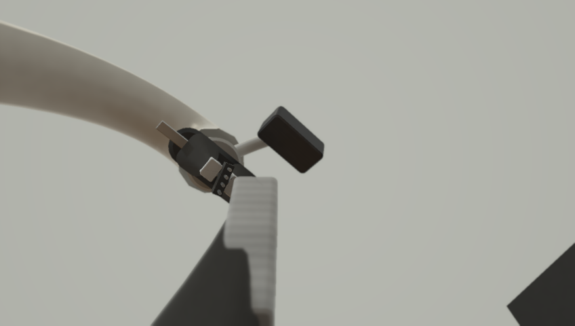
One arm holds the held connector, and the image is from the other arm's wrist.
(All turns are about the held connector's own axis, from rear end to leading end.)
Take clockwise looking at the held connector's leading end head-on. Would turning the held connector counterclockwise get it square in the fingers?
no
